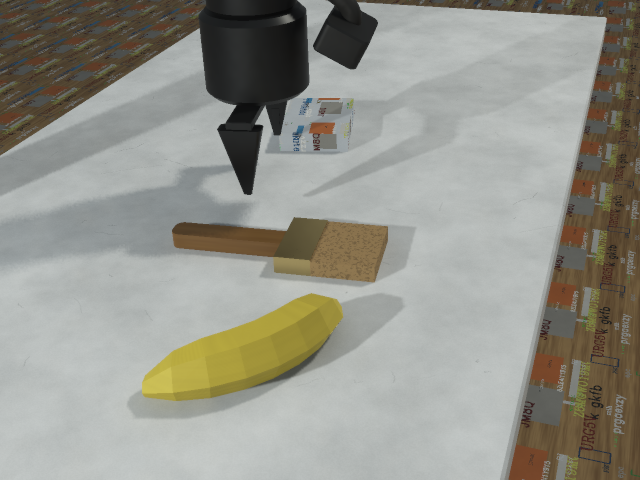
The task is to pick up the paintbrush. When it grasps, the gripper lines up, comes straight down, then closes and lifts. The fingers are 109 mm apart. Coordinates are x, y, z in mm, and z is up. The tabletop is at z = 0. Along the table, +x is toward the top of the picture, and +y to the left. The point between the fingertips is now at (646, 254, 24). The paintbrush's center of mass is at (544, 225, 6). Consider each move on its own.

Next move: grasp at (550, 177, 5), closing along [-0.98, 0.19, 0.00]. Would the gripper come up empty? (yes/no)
no

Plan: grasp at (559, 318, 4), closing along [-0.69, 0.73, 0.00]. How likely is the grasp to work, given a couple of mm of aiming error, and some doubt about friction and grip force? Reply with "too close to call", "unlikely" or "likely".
unlikely

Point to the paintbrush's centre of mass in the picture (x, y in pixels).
(297, 245)

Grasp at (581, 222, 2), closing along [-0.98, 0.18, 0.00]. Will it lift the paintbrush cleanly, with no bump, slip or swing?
No

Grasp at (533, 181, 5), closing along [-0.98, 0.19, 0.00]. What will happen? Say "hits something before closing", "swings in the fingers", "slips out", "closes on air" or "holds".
holds

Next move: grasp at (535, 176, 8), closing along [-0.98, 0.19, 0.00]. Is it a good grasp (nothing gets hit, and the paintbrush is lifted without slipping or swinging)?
Yes

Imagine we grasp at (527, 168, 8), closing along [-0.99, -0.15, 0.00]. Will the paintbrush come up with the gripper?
No.

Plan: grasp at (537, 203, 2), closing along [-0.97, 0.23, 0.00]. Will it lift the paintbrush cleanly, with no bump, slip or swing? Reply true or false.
true

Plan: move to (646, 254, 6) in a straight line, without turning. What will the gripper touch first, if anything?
Nothing

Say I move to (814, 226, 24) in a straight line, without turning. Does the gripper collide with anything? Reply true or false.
false

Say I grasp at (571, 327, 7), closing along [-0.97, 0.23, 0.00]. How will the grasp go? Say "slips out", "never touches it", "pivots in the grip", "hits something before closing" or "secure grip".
never touches it

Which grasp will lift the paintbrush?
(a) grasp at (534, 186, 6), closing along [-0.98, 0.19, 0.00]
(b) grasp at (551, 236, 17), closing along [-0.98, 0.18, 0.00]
(a)

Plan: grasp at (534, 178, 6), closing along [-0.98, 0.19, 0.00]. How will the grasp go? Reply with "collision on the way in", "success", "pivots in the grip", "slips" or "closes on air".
success
